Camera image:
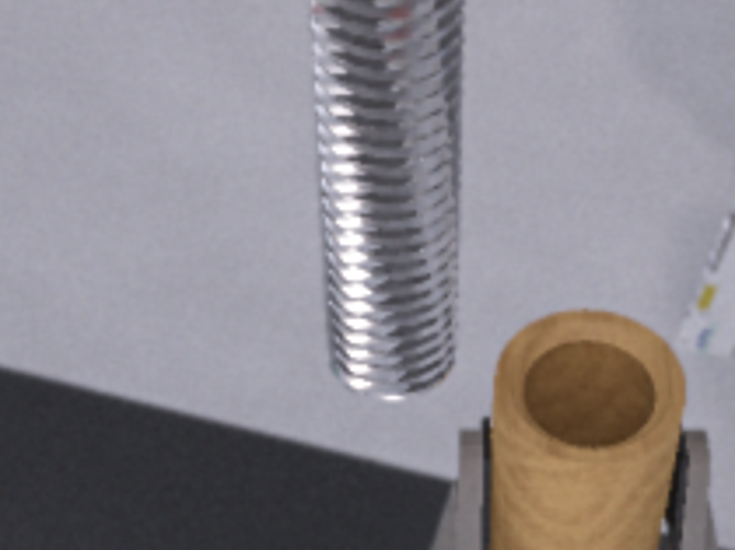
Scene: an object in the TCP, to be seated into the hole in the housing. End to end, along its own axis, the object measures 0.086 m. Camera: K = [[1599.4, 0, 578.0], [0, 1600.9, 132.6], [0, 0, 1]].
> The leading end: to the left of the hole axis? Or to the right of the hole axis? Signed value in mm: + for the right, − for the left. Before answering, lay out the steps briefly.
Leading end at (392,354), hole at (590,383)
Gap along the axis ≈ 10.9 mm
Pushed straight in, it lands at (393,409)
Its miss has a component of 195.7 px to the left
Scale that way ≈ 7.83 px/mm
Offset = 195.7 / 7.83 = 25.0 mm
Answer: -25.0
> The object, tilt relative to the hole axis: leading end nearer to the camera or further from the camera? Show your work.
If it were straight, the object would be seen about 39° from end-on
It's seen about 43° from end-on
Its back end leans 43 - 39 = 4° further from the camera, so its leading end points nearer to the camera
Answer: nearer
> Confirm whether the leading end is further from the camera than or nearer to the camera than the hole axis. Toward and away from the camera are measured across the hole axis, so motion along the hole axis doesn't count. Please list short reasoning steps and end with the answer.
Leading end at (392,354), hole at (590,383)
Gap along the axis ≈ 10.9 mm
Pushed straight in, it lands at (393,409)
Its miss has a component of 35.5 px nearer to the camera
Scale that way ≈ 6.3 px/mm
Offset = 35.5 / 6.3 = 5.6 mm
Answer: nearer
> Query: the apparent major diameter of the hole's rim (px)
134 px
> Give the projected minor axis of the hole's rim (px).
106 px
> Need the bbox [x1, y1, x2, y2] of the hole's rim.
[523, 331, 657, 437]
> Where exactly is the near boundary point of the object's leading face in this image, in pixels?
(386,400)
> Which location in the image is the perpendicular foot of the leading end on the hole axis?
(597,328)
